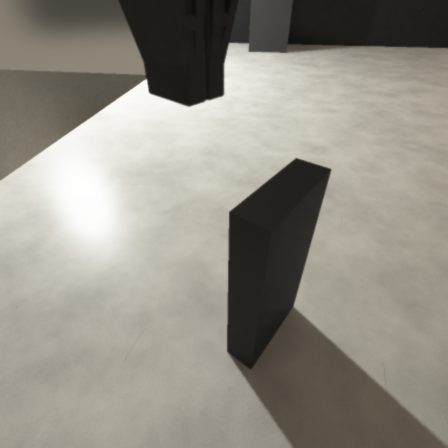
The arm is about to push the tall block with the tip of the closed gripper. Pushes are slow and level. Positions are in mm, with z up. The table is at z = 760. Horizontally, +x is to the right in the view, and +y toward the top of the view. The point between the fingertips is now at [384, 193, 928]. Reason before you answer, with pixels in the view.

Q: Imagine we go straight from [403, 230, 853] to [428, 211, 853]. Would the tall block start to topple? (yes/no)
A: Center of mass: [271, 274]
Path: [237, 215] to [287, 238]
The push is 93 mm up, and the edge of the base is 10 mm past the center of mass.
Tipping takes table friction over about 0.1, and most tables have more.
Answer: yes
